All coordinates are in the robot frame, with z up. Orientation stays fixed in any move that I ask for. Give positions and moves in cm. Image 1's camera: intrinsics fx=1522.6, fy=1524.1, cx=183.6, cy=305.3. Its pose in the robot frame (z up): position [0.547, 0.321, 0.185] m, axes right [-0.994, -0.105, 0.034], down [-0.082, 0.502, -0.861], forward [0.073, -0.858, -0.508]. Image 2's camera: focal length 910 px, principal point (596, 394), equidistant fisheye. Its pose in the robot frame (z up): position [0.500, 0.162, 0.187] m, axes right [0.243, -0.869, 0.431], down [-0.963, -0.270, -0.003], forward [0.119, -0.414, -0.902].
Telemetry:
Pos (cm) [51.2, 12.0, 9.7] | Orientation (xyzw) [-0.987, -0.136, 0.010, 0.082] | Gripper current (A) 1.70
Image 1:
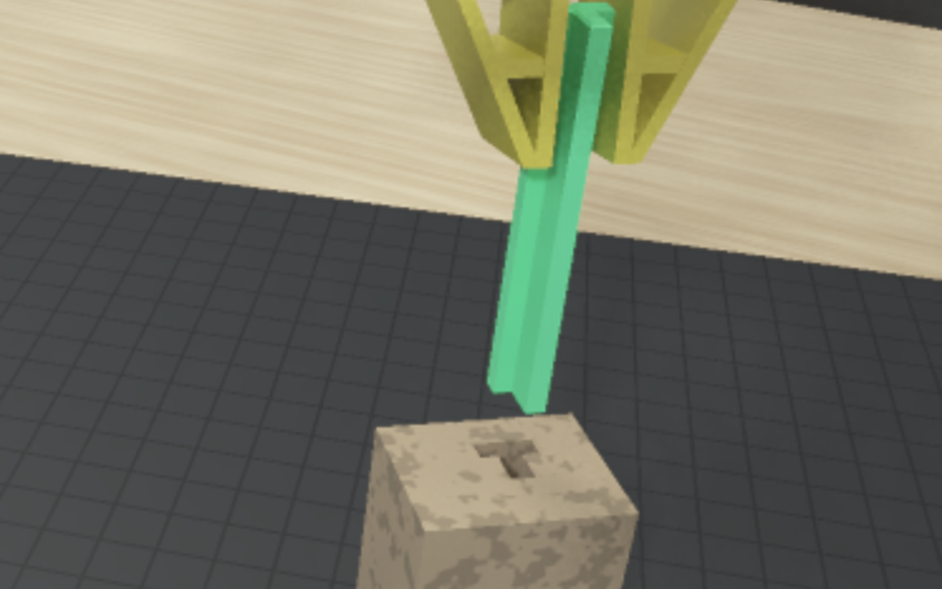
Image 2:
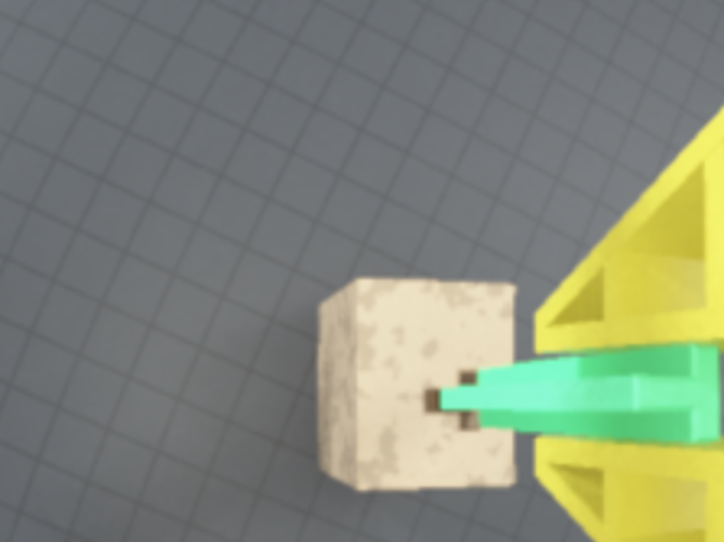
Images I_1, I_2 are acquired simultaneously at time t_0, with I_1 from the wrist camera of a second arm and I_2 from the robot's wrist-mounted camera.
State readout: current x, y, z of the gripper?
[51.2, 12.0, 9.7]

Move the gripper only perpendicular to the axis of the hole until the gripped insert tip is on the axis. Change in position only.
[0.0, -0.1, 0.0]

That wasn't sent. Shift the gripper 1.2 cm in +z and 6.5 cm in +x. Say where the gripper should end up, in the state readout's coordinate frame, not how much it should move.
[57.7, 12.0, 10.9]
